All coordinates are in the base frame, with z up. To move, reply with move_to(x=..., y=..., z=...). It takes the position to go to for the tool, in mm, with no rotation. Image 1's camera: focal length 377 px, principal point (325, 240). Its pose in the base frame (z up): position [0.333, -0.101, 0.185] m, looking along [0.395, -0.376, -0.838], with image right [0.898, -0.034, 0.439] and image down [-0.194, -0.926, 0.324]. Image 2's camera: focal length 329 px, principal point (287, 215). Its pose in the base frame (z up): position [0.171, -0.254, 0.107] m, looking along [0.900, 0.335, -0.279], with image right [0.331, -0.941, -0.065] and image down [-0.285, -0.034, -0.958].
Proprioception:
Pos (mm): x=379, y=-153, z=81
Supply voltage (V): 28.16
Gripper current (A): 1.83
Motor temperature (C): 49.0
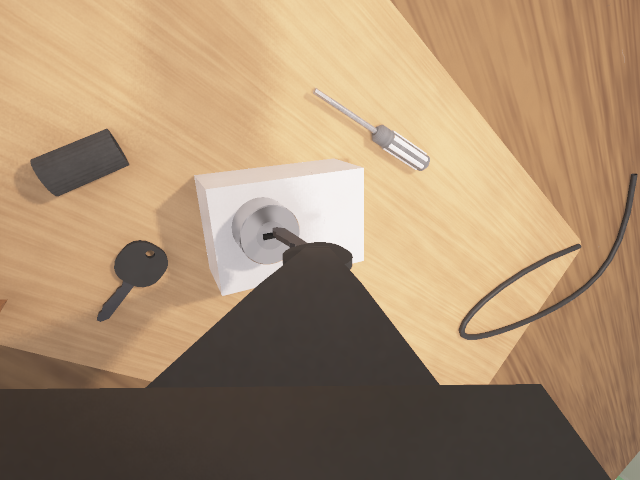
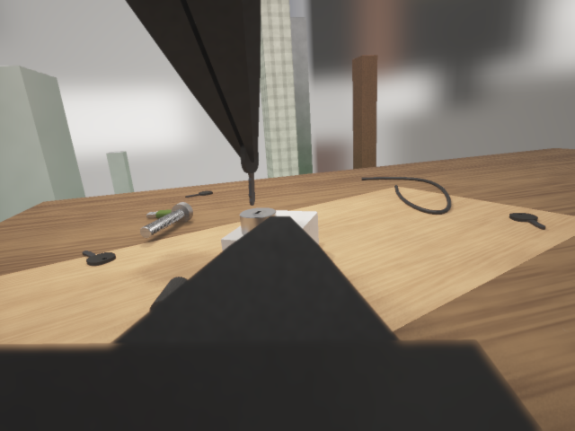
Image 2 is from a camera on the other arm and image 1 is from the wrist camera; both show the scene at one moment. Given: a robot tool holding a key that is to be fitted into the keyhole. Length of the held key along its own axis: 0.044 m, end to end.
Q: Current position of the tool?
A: x=379, y=-153, z=81

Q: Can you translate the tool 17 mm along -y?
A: move_to(x=379, y=-170, z=81)
